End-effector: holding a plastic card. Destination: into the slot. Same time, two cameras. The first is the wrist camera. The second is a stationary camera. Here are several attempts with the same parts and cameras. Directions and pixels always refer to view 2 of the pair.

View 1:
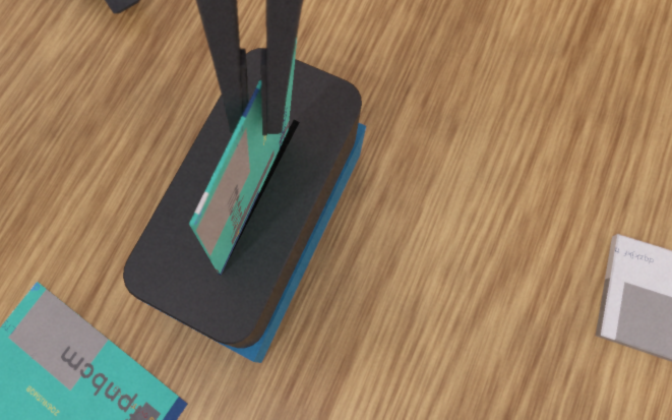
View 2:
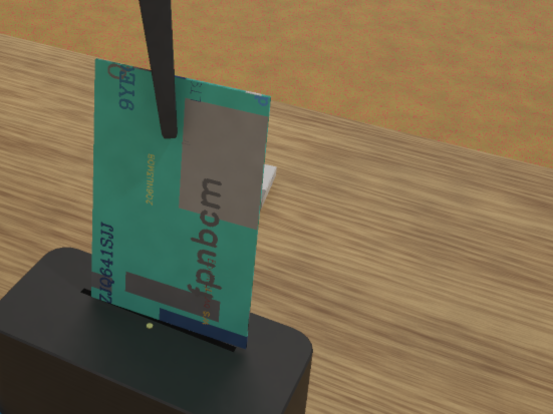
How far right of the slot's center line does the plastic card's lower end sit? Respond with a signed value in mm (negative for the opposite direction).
3

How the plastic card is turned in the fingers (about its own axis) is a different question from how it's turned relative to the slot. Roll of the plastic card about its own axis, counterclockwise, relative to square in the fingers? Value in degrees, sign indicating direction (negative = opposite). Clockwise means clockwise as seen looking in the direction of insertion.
-24

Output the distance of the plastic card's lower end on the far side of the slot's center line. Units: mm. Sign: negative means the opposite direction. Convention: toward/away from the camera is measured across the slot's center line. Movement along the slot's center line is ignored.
-2
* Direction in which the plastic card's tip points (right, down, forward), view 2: [-0.03, 0.93, 0.38]
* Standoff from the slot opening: 1 mm

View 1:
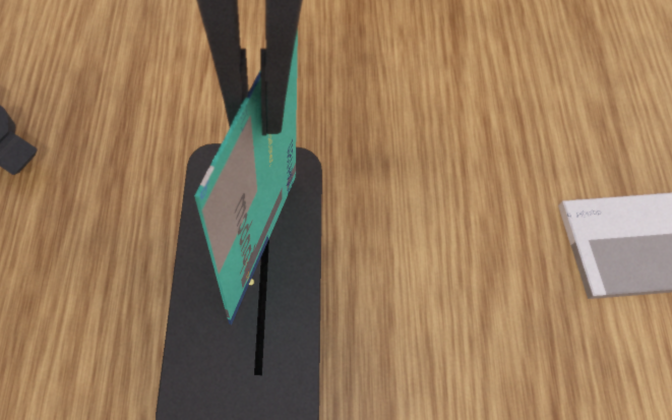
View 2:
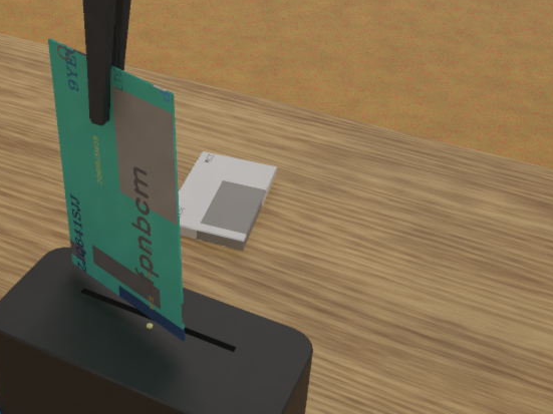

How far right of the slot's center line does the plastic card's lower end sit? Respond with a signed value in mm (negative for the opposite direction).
-10

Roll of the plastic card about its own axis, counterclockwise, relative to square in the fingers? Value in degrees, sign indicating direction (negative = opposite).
-22

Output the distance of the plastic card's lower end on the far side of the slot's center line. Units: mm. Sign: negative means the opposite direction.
5
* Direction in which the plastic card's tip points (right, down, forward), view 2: [0.06, 0.90, 0.42]
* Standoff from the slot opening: 3 mm

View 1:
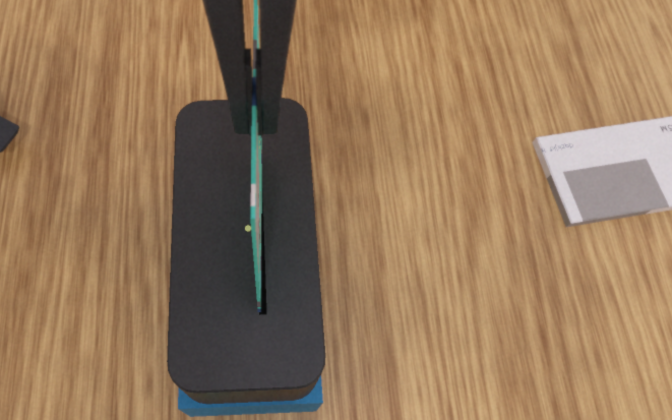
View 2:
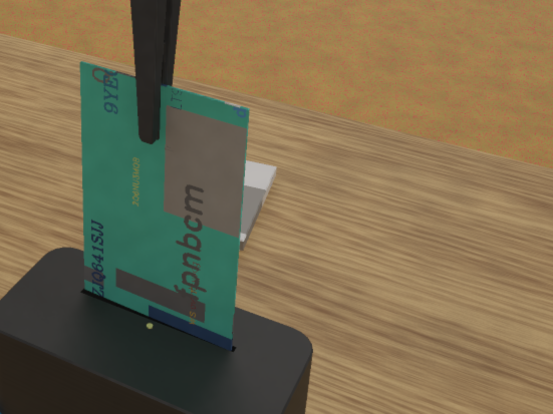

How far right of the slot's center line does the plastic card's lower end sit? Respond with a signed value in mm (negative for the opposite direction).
0

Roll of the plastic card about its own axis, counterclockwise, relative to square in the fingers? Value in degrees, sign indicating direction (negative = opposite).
0

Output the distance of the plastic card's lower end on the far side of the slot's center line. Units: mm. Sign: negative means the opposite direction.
0
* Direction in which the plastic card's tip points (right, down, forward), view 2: [0.00, 0.90, 0.44]
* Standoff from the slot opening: 0 mm

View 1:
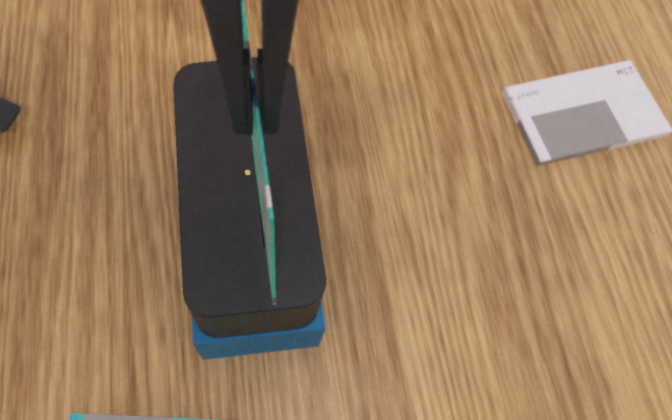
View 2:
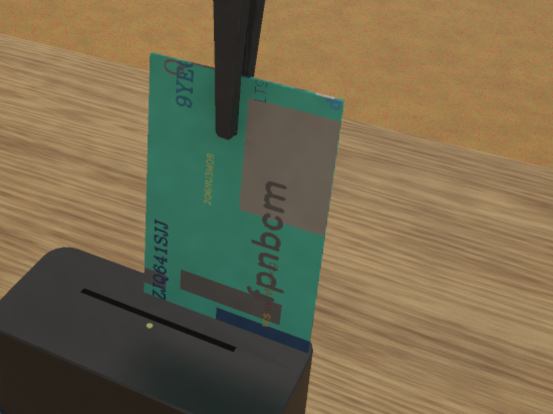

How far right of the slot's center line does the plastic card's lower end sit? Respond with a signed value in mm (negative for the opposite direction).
21

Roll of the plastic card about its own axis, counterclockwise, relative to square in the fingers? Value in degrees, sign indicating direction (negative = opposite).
7

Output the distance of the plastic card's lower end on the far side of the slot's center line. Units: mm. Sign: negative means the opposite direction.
-10
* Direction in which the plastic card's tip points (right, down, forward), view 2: [-0.01, 0.89, 0.46]
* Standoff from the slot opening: 10 mm

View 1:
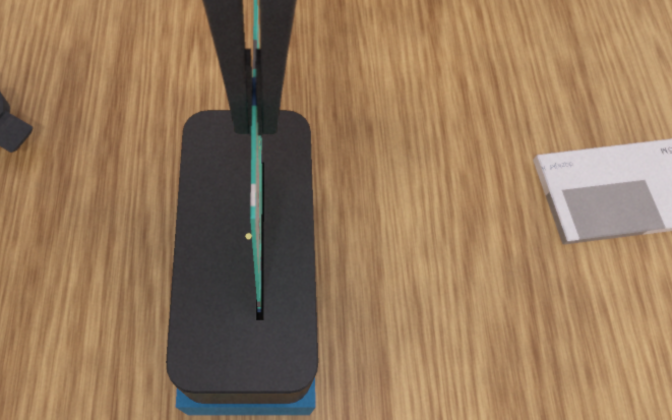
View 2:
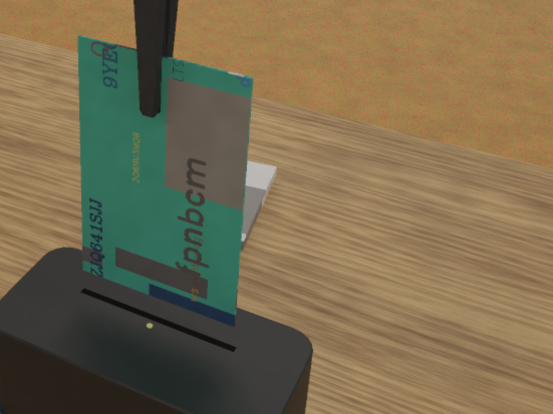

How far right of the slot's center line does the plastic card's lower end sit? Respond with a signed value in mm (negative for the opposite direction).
0

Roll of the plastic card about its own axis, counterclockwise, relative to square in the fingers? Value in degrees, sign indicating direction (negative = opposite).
0

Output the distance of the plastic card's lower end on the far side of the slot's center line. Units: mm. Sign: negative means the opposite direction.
0
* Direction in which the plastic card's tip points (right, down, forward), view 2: [0.00, 0.90, 0.44]
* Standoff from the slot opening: 9 mm
